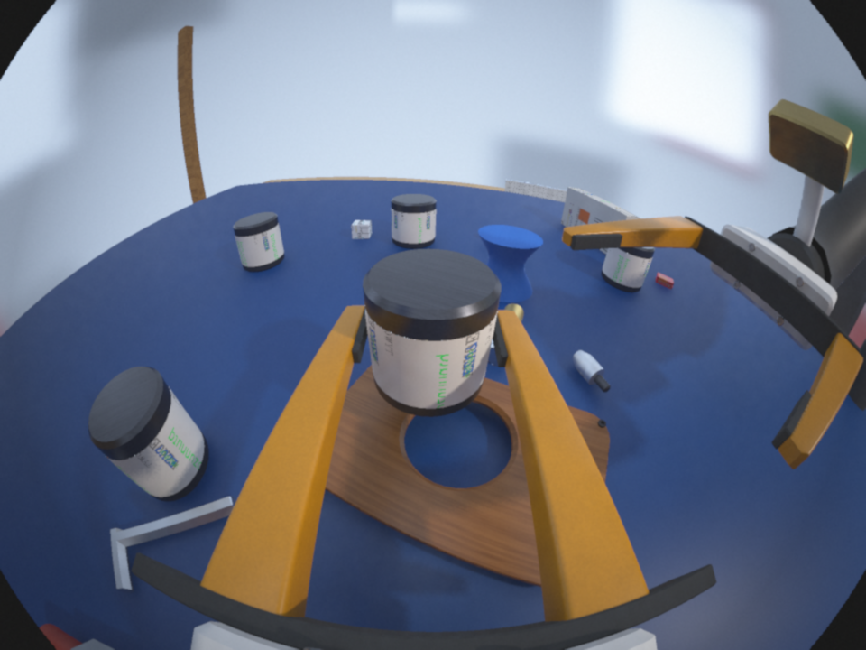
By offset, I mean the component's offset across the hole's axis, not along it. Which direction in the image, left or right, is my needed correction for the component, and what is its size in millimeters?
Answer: Right, 15.8 mm

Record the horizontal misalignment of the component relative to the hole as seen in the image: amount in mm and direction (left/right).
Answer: 15.8 mm left

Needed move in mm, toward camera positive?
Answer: 17.6 mm
